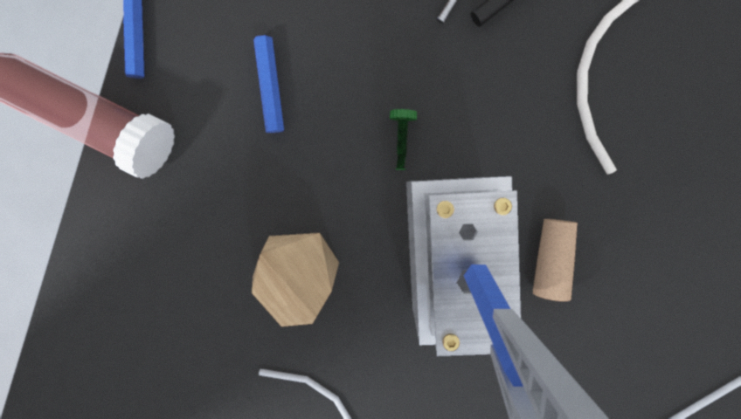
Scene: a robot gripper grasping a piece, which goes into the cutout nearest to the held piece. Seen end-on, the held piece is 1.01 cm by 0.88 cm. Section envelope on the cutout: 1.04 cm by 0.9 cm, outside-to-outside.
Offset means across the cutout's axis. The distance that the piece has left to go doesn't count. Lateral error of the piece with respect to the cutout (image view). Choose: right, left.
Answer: Right

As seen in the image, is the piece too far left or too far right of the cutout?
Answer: Too far right

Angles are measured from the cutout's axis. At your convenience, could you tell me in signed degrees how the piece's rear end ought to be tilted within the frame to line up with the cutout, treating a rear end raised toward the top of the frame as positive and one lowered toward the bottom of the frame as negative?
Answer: +14.2°

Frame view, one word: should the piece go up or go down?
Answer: down

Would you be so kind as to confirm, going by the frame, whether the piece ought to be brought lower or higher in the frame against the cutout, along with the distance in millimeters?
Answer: Lower, 4.6 mm

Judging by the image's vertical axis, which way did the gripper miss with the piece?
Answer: Up
